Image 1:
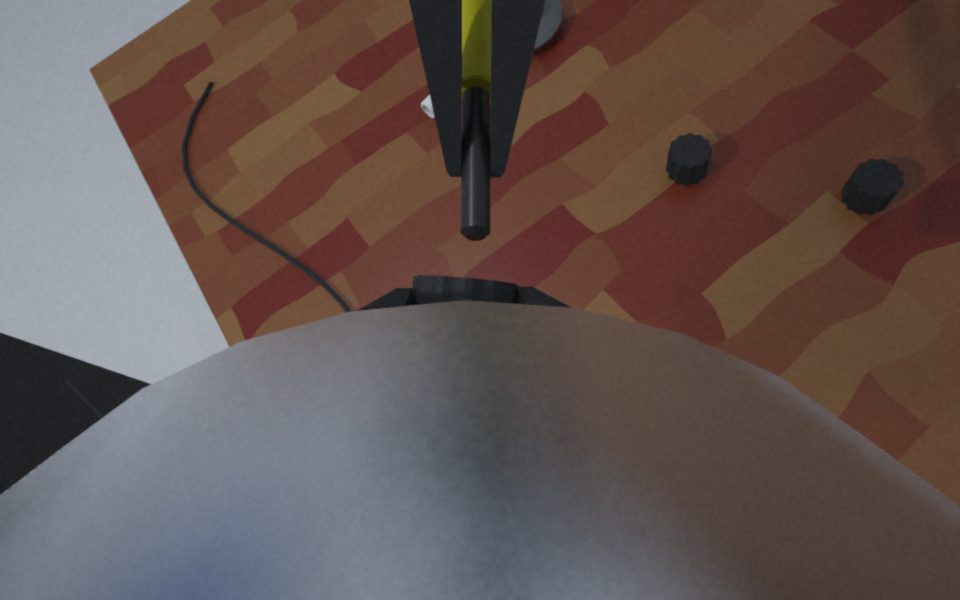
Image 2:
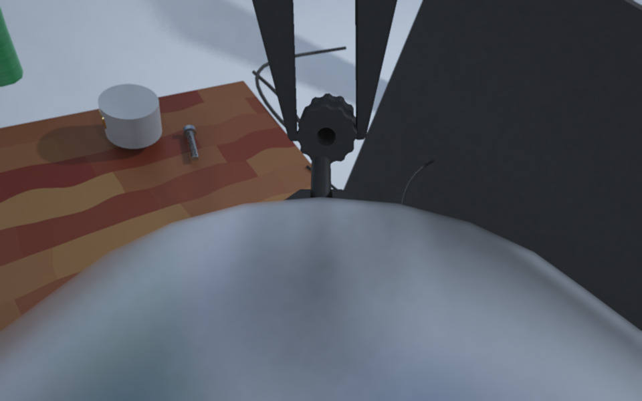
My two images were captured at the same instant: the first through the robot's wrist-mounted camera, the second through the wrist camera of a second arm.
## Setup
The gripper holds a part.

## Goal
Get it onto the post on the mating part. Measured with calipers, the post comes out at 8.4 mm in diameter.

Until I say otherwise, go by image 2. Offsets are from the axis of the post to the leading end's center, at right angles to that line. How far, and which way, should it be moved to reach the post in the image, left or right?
2.4 mm left
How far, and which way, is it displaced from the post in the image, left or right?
2.4 mm right
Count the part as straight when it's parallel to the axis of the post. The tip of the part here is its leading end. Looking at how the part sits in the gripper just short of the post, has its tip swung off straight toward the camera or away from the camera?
Its tip has swung 16° toward the camera.
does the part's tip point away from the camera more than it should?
no
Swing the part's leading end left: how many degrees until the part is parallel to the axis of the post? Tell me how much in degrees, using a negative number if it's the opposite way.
-4
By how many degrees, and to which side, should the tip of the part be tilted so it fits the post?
4° to the right
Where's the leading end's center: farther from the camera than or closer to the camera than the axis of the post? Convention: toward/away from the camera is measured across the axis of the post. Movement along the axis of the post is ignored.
closer
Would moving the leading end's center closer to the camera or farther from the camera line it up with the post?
farther
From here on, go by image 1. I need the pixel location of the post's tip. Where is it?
(475, 237)
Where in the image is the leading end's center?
(466, 280)
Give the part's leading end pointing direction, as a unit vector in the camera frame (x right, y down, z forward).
[0.08, -1.00, 0.03]
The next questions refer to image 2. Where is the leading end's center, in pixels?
(326, 136)
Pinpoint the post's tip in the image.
(320, 161)
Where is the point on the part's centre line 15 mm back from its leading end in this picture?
(328, 125)
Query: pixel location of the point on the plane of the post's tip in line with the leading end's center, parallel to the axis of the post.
(326, 156)
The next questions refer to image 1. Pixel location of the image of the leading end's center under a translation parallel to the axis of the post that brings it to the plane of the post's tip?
(466, 232)
